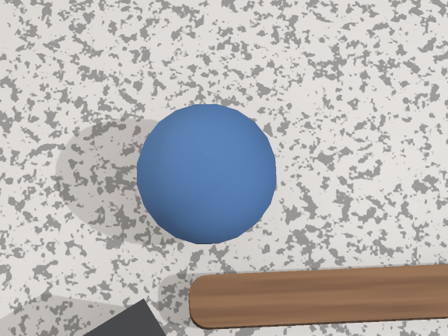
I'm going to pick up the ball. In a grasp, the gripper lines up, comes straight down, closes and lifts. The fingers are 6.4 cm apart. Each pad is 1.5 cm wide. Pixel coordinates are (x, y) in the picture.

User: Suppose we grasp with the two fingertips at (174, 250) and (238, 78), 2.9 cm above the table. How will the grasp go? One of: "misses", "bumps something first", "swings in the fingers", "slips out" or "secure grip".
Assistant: secure grip
